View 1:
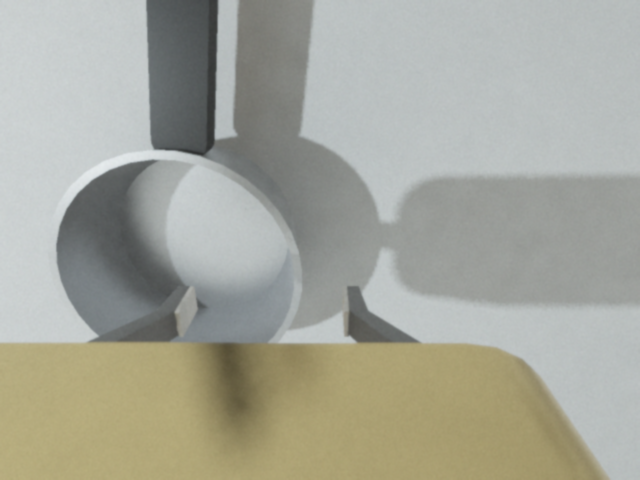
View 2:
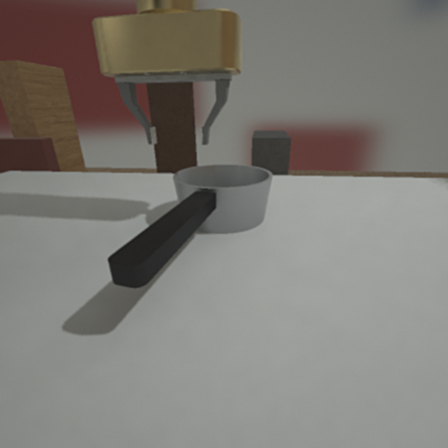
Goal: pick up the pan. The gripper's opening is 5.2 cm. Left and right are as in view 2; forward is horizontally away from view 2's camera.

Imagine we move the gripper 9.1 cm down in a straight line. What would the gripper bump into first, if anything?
The pan
